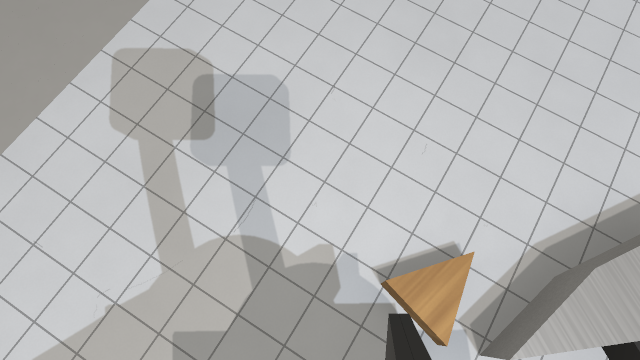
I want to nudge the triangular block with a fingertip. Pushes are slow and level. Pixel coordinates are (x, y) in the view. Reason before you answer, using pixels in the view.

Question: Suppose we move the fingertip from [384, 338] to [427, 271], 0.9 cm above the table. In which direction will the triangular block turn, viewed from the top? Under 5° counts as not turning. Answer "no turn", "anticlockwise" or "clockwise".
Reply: Center of mass: [431, 292]
Looking along the push, its line passes 0.7 cm left of the center of mass.
Pushing on the left turns it clockwise.
Answer: clockwise
